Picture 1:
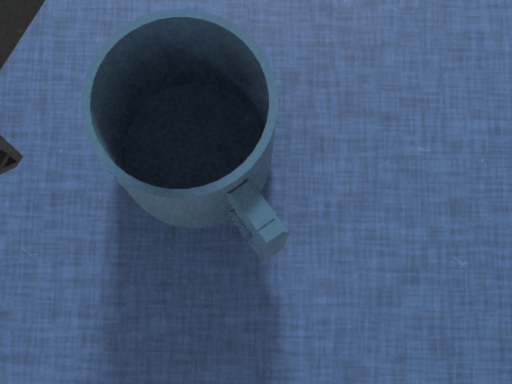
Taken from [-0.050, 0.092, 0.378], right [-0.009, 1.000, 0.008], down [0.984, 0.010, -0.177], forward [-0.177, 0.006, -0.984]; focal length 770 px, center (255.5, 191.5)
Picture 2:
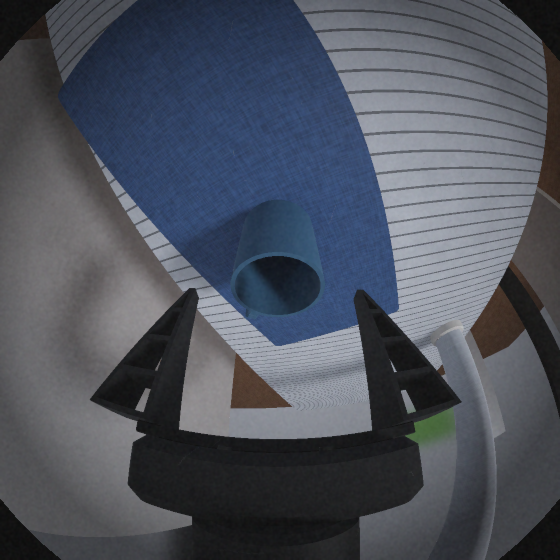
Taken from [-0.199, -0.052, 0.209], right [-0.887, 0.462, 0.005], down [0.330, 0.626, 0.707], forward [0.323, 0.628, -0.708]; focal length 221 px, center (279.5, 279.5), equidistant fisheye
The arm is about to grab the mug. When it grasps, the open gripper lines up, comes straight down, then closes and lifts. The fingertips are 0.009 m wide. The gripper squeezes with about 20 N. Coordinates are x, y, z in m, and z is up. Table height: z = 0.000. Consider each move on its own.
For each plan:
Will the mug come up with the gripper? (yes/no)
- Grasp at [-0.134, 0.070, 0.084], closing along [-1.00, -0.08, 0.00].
yes
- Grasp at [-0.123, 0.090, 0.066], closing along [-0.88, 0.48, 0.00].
yes
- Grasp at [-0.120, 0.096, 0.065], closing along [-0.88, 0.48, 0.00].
yes
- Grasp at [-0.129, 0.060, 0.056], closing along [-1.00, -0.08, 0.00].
yes
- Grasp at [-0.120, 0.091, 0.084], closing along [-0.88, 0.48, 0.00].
no
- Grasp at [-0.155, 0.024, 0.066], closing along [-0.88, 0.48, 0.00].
no
